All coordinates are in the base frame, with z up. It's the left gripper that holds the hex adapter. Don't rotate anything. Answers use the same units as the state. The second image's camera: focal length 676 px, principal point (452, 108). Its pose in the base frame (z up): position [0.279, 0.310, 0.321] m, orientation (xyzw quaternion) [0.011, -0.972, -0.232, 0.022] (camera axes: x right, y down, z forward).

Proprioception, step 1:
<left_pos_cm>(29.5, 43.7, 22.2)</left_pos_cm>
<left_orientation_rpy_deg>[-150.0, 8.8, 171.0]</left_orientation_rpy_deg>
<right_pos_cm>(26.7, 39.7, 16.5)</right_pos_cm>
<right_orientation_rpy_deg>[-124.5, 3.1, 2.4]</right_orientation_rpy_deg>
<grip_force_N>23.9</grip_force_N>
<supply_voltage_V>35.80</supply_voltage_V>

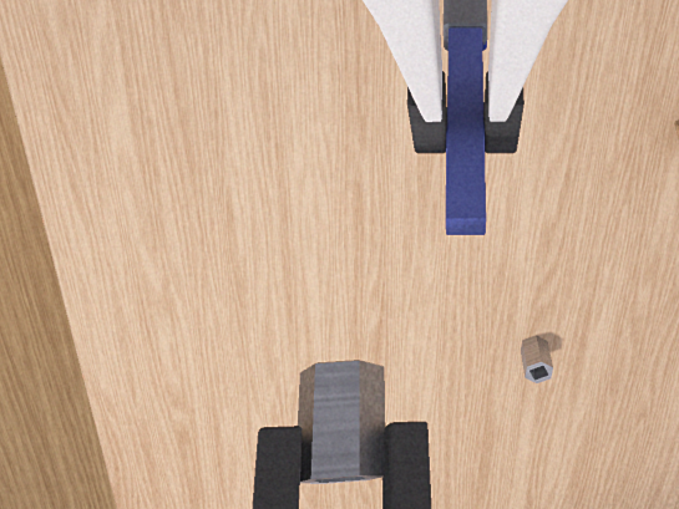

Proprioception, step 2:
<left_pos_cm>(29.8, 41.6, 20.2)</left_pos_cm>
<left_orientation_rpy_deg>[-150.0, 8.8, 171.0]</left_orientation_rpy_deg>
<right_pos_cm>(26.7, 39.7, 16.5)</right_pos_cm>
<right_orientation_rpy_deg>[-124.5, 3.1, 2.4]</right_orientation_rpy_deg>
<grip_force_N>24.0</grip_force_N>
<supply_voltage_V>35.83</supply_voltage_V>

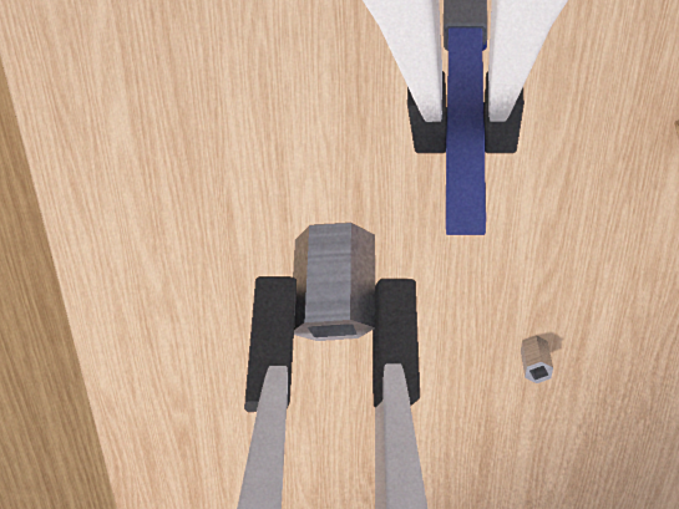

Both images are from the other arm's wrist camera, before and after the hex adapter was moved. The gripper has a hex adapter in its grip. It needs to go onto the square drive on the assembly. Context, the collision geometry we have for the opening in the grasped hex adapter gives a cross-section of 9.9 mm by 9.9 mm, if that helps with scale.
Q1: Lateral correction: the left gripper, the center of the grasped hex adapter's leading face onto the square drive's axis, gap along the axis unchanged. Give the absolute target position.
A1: (26.7, 41.2, 20.5)

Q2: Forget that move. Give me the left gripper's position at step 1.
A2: (29.5, 43.7, 22.2)

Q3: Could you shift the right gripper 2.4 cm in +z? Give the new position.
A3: (26.7, 39.7, 18.9)

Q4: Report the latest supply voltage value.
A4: 35.83 V
